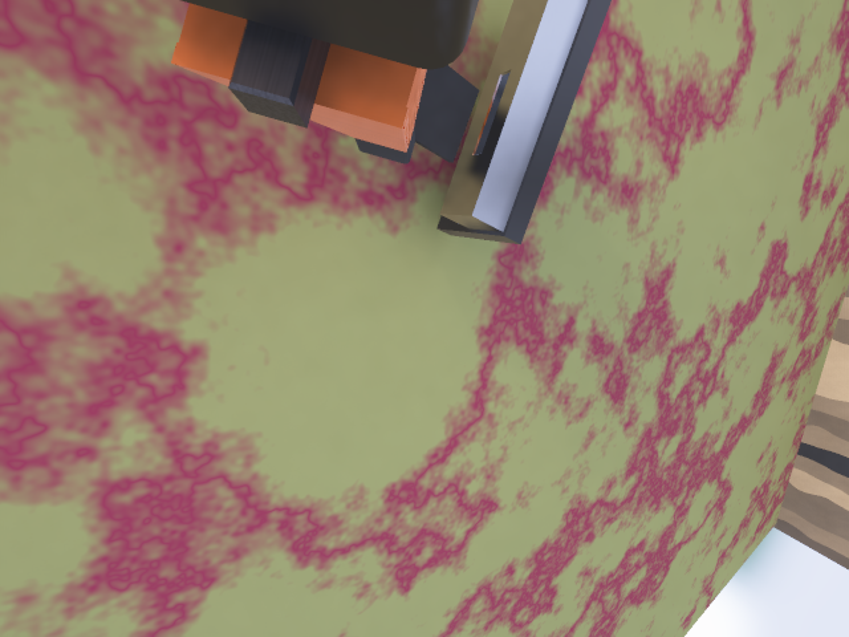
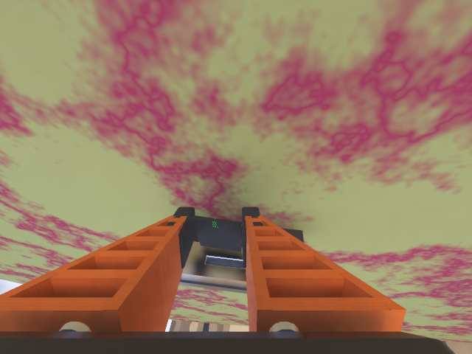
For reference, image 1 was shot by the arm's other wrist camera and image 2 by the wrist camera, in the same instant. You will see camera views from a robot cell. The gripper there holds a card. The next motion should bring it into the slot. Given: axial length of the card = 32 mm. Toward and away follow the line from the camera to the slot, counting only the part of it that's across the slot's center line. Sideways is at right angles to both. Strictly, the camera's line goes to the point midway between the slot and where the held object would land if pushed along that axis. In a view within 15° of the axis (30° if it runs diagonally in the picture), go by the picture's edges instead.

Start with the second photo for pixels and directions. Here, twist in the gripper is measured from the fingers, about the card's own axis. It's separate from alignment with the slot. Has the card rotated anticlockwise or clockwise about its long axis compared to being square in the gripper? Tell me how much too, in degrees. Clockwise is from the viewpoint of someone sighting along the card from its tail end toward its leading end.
Clockwise, 9°
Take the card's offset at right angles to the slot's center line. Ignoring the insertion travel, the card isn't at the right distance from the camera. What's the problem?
It's too far from the camera.
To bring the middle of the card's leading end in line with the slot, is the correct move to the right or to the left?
Right
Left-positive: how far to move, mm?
-3.1 mm
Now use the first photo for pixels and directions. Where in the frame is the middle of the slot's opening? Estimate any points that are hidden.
[491, 113]
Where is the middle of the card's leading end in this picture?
[464, 127]
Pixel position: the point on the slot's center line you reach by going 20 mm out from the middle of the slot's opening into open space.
[443, 76]
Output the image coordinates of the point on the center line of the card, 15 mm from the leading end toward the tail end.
[428, 102]
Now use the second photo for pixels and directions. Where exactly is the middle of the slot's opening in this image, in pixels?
[228, 262]
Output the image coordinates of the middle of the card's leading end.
[221, 247]
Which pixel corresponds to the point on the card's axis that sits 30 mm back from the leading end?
[217, 222]
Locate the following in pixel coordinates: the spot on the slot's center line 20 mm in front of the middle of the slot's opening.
[227, 249]
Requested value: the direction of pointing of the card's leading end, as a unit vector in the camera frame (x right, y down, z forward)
[0.00, 0.65, 0.76]
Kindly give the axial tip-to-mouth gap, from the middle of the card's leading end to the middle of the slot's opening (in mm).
3.6 mm
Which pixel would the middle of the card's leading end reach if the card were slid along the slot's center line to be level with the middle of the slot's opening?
[221, 249]
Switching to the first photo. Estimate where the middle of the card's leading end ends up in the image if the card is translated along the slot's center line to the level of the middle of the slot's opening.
[472, 133]
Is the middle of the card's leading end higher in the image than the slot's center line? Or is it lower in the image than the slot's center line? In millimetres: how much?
Lower, 7.8 mm
